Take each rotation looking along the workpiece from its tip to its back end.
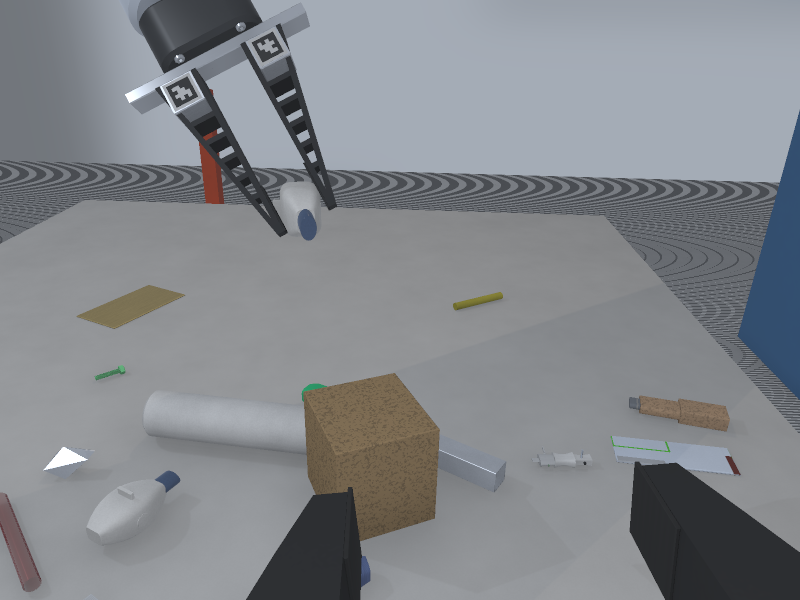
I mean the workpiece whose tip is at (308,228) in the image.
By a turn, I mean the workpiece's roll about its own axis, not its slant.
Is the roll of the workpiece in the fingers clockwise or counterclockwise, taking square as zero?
clockwise
